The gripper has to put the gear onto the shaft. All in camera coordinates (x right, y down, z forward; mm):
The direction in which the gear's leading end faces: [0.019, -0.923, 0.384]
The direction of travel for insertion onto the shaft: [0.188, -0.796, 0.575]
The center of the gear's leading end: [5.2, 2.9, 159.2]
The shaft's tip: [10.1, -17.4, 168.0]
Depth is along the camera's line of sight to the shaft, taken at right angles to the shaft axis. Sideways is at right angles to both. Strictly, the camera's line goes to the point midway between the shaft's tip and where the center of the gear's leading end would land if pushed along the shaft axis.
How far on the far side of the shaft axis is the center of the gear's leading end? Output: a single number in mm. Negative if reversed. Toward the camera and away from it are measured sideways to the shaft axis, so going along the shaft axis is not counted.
5

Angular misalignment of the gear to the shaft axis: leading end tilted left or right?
Left

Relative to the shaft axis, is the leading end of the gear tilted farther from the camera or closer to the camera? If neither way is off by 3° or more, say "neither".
Closer

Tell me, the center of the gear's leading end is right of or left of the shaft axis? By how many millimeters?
0 mm
